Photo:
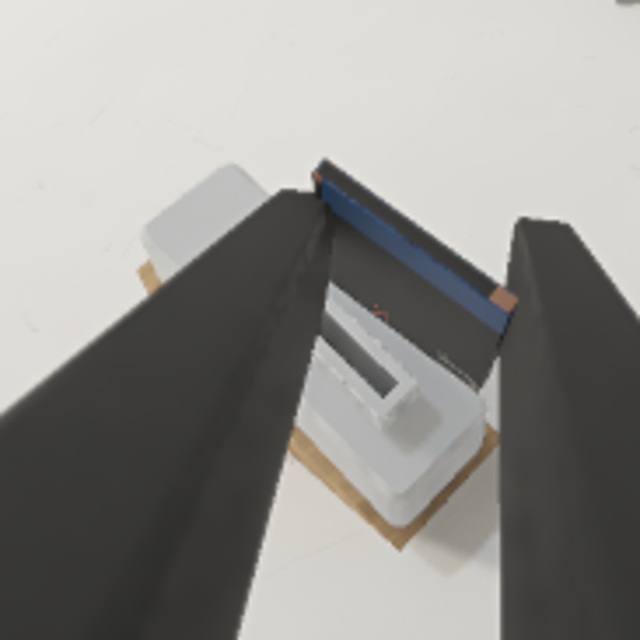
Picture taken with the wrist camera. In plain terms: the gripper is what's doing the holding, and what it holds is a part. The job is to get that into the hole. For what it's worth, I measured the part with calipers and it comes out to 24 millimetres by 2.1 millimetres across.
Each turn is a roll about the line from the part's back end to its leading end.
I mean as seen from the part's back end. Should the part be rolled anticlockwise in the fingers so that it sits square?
Yes
